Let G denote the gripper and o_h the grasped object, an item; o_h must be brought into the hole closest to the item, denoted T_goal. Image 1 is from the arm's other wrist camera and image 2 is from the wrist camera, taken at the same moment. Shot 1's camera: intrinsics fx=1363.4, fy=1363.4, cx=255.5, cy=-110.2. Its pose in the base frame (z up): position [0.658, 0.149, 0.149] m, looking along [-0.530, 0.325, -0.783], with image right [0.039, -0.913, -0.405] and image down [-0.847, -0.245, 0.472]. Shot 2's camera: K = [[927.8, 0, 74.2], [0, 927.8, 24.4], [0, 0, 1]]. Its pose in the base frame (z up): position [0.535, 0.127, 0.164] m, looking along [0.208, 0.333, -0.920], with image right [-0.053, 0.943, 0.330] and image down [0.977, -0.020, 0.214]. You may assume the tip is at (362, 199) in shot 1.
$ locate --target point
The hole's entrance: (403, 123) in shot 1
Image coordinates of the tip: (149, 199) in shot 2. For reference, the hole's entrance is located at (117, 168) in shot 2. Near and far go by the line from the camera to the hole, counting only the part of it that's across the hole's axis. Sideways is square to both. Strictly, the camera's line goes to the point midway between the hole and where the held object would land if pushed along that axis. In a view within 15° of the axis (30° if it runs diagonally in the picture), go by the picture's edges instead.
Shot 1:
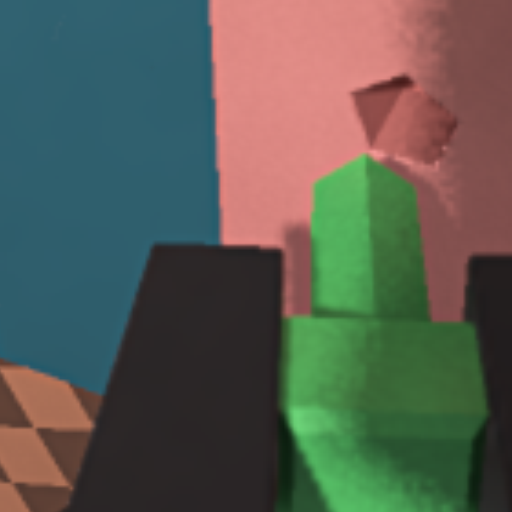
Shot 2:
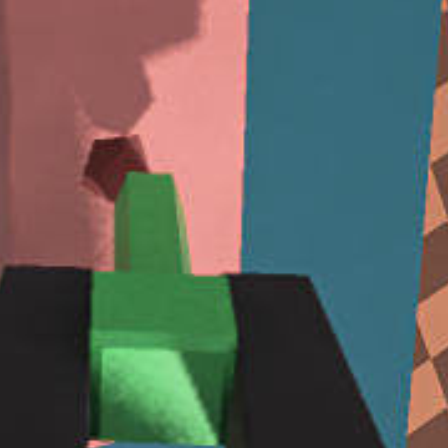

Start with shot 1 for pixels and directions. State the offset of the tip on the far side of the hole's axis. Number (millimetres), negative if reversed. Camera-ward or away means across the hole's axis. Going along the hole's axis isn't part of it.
0
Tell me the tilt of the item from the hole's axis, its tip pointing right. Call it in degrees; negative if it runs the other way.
-17
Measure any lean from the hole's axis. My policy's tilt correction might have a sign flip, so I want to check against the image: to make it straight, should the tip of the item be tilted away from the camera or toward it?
The tip should be tilted toward the camera.
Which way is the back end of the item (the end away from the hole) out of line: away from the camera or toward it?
Toward it
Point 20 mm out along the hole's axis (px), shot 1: (319, 280)
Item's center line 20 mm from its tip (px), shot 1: (372, 367)
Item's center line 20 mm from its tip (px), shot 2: (155, 309)
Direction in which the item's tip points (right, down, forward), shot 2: [0.04, -0.37, 0.93]
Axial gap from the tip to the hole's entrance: 10 mm
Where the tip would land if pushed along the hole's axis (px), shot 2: (117, 168)
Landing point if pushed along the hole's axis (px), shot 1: (402, 123)
